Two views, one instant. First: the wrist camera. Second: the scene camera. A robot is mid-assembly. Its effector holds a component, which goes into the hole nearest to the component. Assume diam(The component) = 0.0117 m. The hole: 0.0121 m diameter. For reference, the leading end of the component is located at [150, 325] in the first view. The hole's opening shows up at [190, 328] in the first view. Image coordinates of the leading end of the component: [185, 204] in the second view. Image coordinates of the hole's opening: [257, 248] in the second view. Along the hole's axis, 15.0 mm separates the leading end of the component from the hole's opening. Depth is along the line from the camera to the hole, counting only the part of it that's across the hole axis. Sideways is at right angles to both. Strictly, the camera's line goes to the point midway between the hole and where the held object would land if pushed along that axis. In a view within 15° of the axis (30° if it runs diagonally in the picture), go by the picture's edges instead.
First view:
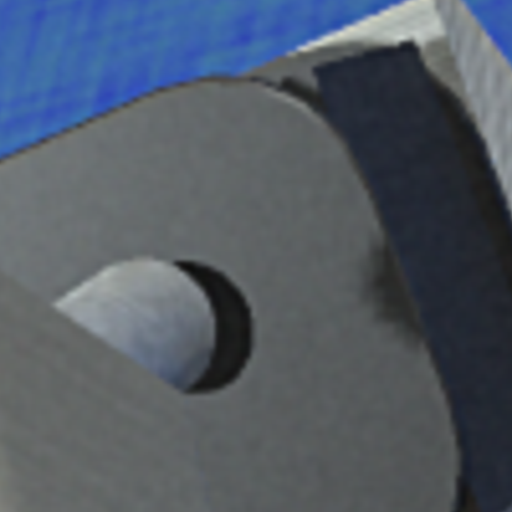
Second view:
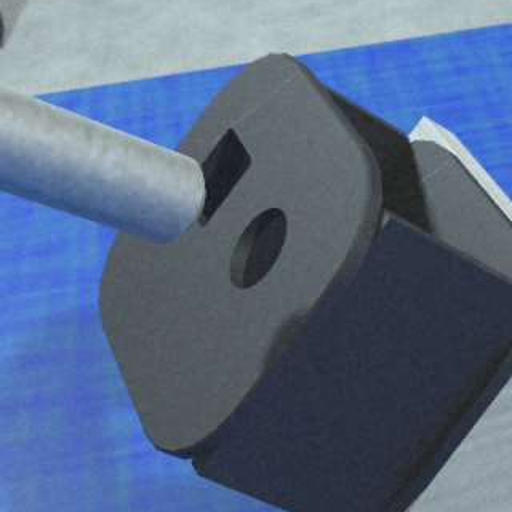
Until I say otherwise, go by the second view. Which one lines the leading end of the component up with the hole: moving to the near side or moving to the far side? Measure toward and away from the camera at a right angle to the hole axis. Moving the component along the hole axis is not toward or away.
Far side
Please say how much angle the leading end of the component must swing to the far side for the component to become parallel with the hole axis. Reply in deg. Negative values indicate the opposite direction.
-8
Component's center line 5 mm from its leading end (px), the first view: [135, 337]
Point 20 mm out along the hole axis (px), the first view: [92, 376]
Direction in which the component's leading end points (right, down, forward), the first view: [0.33, -0.27, 0.90]
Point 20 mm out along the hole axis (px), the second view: [137, 186]
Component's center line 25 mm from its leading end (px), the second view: [19, 144]
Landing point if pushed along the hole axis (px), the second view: [275, 250]
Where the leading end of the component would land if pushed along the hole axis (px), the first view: [221, 292]
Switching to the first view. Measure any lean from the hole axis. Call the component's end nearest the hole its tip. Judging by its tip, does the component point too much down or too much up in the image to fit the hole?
up
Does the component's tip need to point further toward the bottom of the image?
Yes
